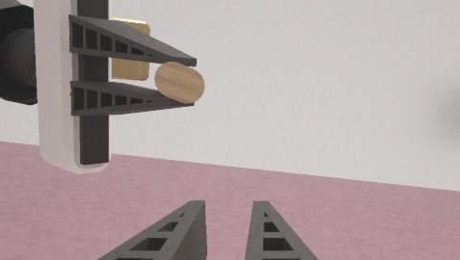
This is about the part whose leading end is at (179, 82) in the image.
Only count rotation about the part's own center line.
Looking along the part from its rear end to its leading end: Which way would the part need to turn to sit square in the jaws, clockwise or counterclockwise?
clockwise
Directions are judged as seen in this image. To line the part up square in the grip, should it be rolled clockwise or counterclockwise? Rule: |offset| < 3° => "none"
counterclockwise
